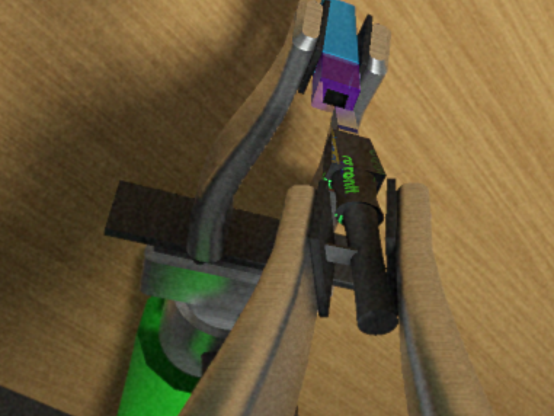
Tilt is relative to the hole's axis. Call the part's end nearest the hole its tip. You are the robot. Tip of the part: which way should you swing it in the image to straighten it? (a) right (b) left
a
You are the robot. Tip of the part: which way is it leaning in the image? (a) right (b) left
b
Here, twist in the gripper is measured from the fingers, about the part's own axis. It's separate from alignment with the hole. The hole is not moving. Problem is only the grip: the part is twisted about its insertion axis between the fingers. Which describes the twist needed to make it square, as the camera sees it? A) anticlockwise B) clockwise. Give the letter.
A
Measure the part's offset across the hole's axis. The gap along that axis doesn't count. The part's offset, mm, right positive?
1 mm
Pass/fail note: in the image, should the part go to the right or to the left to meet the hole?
To the left
